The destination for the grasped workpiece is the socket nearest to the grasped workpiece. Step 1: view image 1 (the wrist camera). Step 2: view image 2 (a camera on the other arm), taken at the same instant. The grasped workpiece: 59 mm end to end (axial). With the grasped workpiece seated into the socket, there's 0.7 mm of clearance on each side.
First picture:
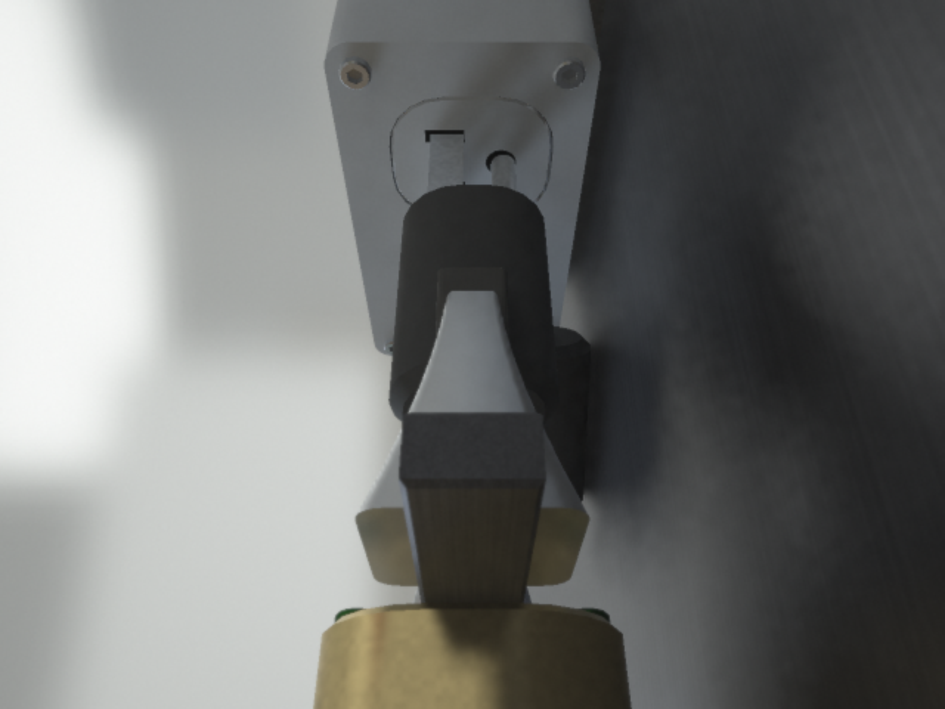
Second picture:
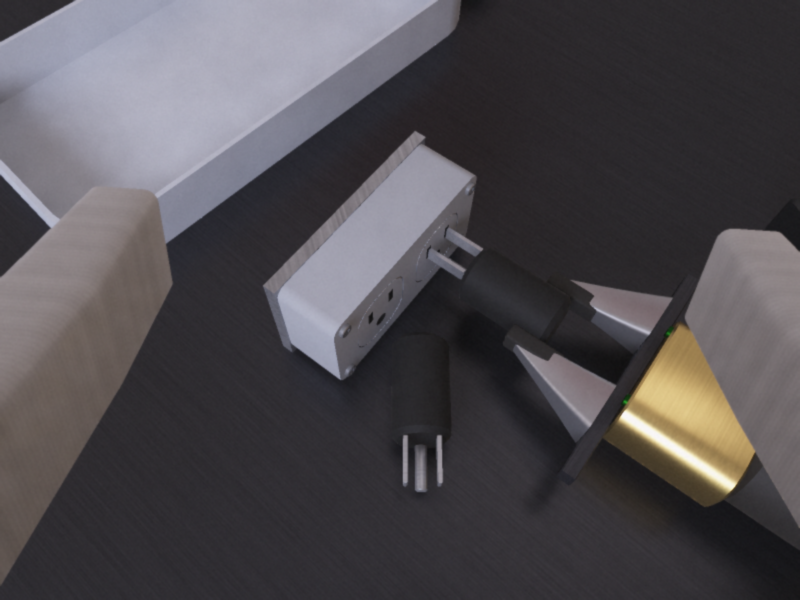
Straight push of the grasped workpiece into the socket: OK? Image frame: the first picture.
Yes. It's lined up and straight, so guide it straight in.
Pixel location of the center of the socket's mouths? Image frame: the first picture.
(471, 162)
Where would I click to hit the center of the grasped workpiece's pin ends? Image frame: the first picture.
(473, 163)
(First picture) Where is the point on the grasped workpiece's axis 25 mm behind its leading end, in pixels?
(473, 253)
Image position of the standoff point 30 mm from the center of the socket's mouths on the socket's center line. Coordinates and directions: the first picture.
(471, 273)
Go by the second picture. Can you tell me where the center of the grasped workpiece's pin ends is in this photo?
(437, 249)
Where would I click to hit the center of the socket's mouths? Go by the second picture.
(436, 248)
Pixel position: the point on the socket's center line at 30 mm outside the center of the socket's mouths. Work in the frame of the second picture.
(496, 286)
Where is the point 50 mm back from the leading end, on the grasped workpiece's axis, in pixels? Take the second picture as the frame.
(537, 313)
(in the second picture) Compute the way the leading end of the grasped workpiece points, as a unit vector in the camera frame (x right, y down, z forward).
[-0.80, -0.54, 0.27]
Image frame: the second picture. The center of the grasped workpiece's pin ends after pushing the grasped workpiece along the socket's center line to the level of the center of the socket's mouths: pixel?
(436, 248)
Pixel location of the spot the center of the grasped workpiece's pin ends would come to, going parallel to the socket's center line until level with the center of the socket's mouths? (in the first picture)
(473, 162)
